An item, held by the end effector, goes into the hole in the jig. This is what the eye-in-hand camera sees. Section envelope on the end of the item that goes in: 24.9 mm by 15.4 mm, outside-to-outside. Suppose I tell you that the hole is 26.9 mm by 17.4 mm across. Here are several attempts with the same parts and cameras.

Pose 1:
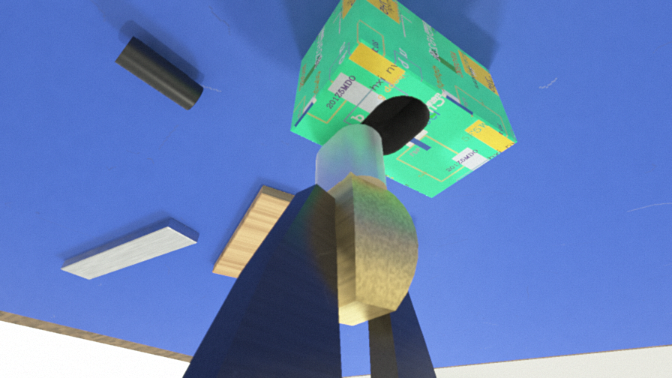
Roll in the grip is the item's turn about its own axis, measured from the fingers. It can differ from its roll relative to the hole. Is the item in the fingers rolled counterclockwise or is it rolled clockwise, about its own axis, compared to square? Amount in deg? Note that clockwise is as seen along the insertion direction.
18° counterclockwise
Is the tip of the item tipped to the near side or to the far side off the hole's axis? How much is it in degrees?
2° to the near side
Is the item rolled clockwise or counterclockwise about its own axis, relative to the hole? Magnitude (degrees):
4° clockwise
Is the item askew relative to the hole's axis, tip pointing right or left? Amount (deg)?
2° left
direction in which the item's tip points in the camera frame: [-0.01, -0.81, 0.59]
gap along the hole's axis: 4.0 mm

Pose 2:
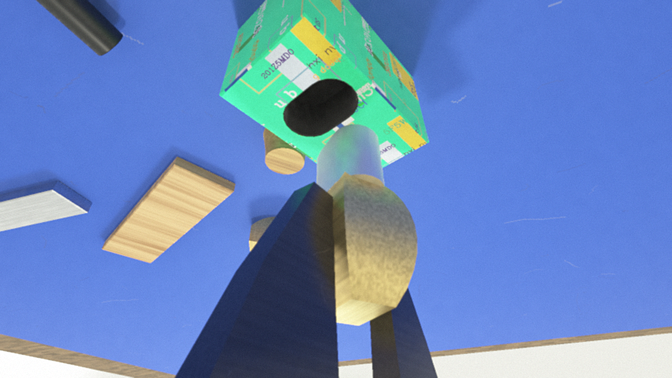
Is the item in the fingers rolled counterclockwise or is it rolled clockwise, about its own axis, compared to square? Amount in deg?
25° counterclockwise
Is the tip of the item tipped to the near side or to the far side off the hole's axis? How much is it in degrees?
0°
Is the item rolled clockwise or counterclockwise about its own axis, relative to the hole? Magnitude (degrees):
19° counterclockwise
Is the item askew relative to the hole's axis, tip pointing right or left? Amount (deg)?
0°
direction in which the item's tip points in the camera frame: [-0.02, -0.80, 0.61]
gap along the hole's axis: 11.6 mm

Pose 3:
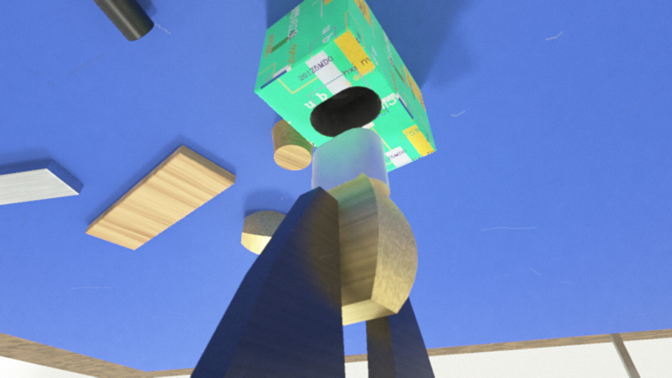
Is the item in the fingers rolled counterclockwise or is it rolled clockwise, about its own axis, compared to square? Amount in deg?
0°
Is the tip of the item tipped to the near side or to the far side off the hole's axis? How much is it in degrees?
0°
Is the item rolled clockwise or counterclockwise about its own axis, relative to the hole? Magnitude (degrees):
0°
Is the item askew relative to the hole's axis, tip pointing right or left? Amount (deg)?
0°
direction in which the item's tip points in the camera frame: [-0.02, -0.79, 0.61]
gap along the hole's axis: 18.4 mm

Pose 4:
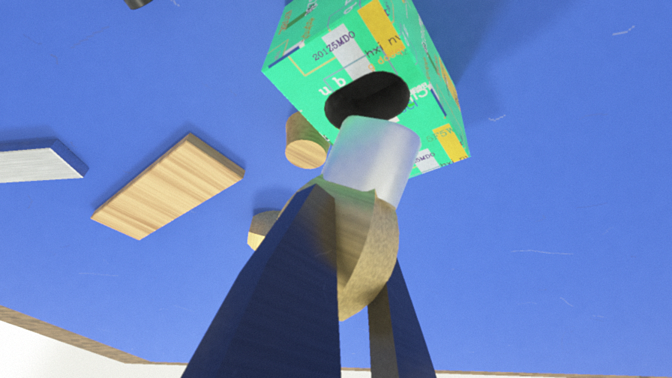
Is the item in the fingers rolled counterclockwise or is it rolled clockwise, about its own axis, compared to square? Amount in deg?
12° clockwise
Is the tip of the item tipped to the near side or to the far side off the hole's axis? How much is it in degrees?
28° to the near side
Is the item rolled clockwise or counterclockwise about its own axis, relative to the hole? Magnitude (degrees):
11° clockwise
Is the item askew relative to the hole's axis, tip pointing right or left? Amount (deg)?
21° right
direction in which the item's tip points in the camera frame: [0.39, -0.91, 0.14]
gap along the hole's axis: 10.7 mm

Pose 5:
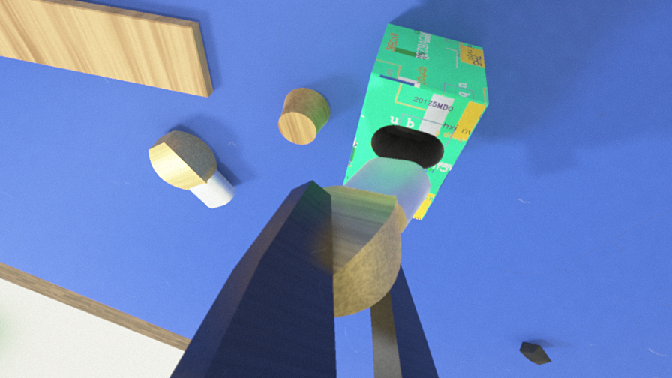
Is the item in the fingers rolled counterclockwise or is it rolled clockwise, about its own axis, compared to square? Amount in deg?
14° clockwise
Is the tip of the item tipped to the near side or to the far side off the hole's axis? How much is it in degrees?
8° to the far side
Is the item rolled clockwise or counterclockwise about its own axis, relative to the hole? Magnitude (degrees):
24° counterclockwise
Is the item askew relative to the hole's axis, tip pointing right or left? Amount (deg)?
19° right
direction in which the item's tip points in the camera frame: [0.53, -0.52, 0.66]
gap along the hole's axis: 18.5 mm

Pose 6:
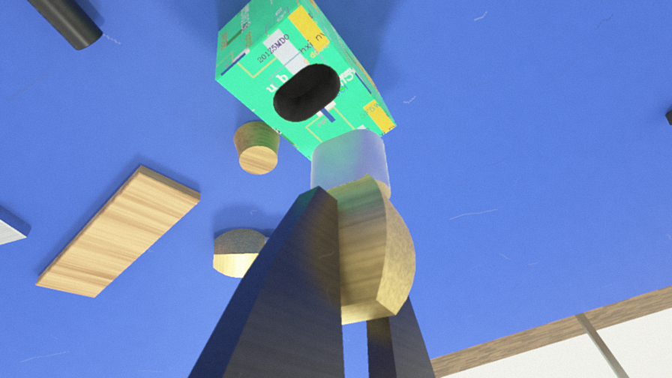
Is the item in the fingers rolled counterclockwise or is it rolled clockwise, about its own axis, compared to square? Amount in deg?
7° clockwise
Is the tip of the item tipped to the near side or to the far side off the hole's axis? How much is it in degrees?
4° to the near side
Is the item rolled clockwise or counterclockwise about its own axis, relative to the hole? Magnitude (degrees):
7° clockwise
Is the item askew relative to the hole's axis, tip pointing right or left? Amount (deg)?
11° right
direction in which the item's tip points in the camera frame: [-0.02, -0.79, 0.61]
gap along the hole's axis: 29.7 mm

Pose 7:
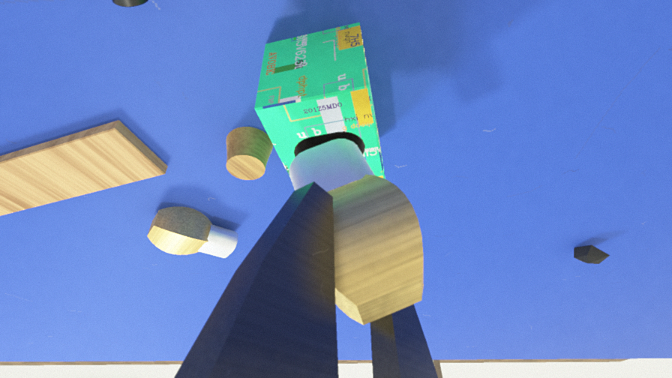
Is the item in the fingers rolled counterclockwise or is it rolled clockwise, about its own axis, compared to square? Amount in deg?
24° clockwise
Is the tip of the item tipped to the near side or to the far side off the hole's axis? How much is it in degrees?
7° to the far side
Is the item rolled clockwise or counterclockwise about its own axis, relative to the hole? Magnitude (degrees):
2° clockwise
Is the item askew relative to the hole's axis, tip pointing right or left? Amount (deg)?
17° left
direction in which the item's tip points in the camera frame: [-0.32, -0.67, 0.67]
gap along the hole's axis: 14.8 mm

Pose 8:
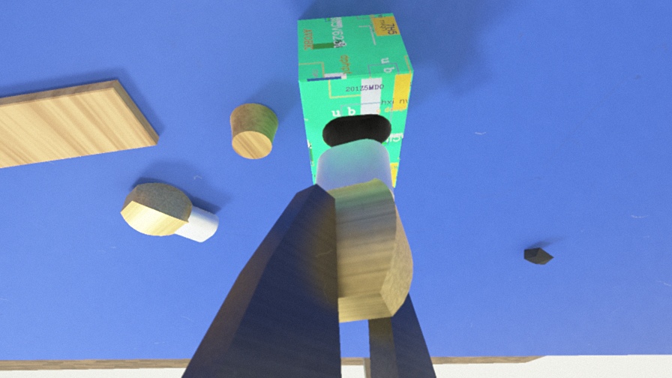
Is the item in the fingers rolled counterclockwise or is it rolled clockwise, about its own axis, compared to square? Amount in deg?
16° clockwise
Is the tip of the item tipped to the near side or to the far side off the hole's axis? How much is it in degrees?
8° to the far side
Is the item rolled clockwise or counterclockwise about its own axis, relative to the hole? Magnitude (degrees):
17° counterclockwise
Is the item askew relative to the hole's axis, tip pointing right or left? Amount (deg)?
5° right
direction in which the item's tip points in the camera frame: [0.03, -0.71, 0.70]
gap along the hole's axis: 21.5 mm
